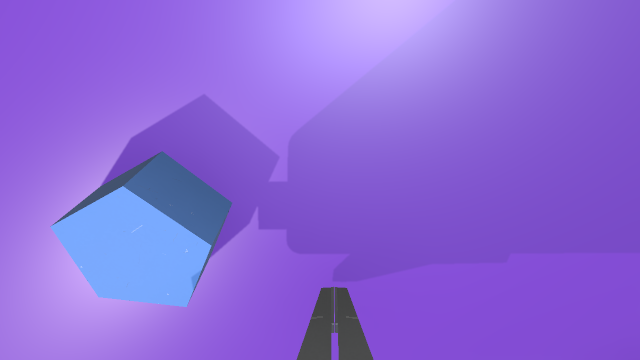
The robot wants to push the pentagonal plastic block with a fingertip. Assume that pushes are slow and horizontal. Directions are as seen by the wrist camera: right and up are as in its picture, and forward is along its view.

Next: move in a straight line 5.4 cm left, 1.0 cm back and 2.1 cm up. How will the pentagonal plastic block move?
It slides, and turns clockwise by about 25° (seen from above).

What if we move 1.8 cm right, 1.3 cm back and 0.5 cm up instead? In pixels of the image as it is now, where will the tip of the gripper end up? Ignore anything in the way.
(393, 290)

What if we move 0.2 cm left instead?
(329, 291)
